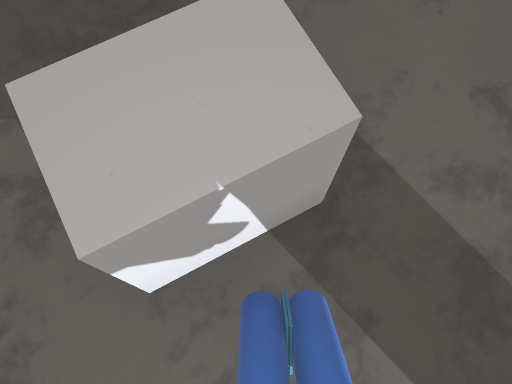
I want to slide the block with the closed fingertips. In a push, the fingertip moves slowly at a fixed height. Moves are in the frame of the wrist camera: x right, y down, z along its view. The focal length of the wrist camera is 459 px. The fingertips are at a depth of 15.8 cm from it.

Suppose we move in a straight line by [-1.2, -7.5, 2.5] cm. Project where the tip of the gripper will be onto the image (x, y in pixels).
[251, 108]

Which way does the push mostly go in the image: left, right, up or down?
up

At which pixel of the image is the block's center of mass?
[198, 156]

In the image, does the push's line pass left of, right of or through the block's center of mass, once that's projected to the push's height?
Right of it

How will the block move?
It slides, and turns counterclockwise by about 40° (seen from above).
